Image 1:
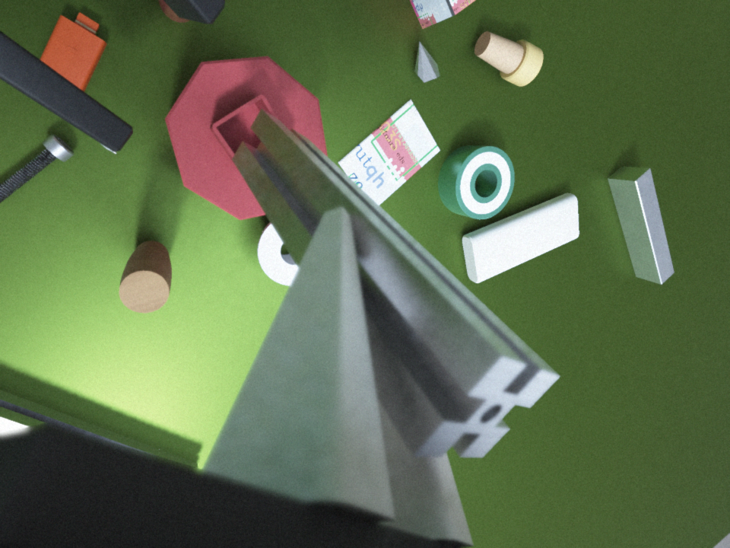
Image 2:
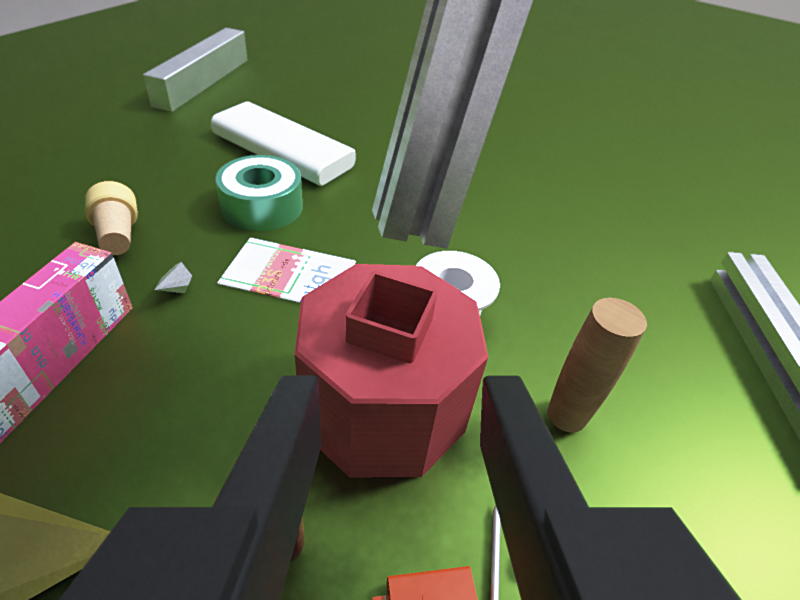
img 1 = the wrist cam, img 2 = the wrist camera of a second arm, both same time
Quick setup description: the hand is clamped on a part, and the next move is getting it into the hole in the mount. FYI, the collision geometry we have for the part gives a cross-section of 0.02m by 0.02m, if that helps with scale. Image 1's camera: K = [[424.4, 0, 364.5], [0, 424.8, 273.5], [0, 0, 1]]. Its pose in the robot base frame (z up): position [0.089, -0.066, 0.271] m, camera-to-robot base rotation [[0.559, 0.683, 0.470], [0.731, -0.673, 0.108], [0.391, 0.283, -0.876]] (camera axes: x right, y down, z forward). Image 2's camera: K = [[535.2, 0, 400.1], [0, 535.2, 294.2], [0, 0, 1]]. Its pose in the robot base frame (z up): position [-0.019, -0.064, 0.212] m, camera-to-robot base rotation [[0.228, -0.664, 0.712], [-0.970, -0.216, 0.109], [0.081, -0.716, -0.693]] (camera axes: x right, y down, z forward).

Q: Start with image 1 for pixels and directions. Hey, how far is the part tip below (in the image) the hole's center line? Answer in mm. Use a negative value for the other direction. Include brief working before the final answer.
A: Tip at (271, 148), hole at (255, 137)
Gap along the axis ≈ 29.0 mm
Pushed straight in, it lands at (257, 146)
Its miss has a component of 9.6 px toward the bottom of the picture
Scale that way ≈ 2.54 px/mm
Offset = 9.6 / 2.54 = 3.8 mm
Answer: 3.8
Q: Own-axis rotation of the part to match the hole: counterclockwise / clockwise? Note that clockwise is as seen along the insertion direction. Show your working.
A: Across its tip, its midline runs from (256, 172) to (285, 124)
Matched to the hole, that would run from (246, 163) to (294, 133)
So it's rolled about 28° counterclockwise
Answer: Clockwise
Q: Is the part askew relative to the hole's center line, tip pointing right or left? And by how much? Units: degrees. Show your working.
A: Tip at (271, 148)
50 mm back along its center line: (323, 212)
If it were straight, that would be at (310, 153)
The difference has a component of 14.4 px right
At about 3.68 px/mm, that's 14.4 / 3.68 = 3.9 mm
Its rear end leans asin(3.9 / 50) = 4° that way, so its tip points left
Answer: Left, 4 degrees
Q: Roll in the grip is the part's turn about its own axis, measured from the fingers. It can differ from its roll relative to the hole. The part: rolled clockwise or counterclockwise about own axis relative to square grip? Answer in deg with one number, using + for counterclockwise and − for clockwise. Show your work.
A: Across its tip, its midline runs from (256, 172) to (285, 124)
Square in the fingers, that would run from (248, 166) to (293, 131)
So it's rolled about 21° counterclockwise
Answer: 21
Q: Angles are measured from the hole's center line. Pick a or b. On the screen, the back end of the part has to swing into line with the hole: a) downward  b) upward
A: b
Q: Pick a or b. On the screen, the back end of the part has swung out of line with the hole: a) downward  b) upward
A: a
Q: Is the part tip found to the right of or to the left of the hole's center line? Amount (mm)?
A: Right, 0.6 mm
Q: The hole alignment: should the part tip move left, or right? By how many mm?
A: Left, 0.6 mm
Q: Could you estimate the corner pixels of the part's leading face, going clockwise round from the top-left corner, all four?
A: (261, 108), (308, 138), (279, 184), (231, 159)
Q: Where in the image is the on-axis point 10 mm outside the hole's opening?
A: (259, 137)
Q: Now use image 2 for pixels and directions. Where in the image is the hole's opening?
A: (393, 302)
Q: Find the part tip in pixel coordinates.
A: (408, 228)
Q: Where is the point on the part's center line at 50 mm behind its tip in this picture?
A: (460, 54)
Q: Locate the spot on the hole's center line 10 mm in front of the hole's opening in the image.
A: (395, 280)
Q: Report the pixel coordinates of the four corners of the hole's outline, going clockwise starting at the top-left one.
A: (375, 273), (433, 291), (413, 334), (350, 314)
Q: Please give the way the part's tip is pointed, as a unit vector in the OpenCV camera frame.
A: [-0.26, 0.85, 0.46]
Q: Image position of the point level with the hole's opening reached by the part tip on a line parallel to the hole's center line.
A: (400, 297)
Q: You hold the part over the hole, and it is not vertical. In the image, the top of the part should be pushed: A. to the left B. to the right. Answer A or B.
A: A
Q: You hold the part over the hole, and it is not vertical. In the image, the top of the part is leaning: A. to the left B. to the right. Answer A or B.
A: B
